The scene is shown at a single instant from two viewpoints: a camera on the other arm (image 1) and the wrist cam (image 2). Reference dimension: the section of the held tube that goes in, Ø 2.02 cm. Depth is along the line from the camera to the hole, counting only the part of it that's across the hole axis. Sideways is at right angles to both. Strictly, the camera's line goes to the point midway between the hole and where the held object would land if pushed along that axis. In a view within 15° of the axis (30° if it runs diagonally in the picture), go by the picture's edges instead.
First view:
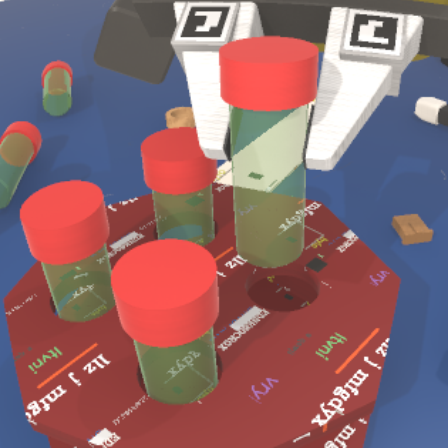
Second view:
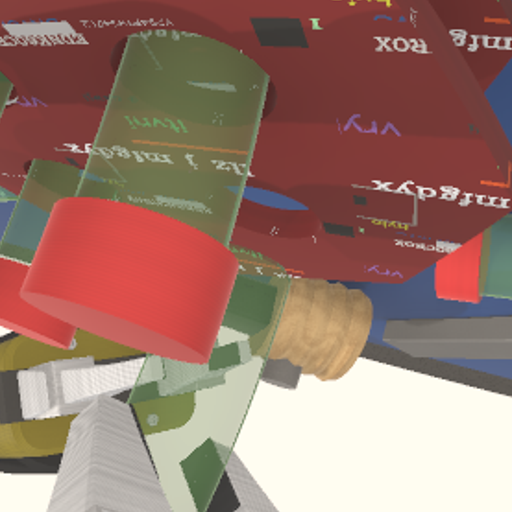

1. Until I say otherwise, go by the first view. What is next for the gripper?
Move the held tube 4.3 mm right and 3.3 mm closer to the camera. Then slide it straight in.
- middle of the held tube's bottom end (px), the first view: x=269, y=248
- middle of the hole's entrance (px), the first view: x=282, y=285
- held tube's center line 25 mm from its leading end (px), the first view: x=269, y=176
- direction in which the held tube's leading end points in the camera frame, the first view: [-0.03, 0.74, 0.67]
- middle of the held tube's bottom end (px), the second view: x=239, y=262
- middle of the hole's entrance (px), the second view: x=262, y=213
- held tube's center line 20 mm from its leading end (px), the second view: x=201, y=371
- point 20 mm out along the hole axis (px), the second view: x=233, y=316
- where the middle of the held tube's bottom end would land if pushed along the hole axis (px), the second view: x=256, y=201
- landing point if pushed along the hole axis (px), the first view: x=269, y=277

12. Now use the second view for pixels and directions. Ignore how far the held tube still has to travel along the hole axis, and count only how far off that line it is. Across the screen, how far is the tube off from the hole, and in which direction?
1.8 mm to the left
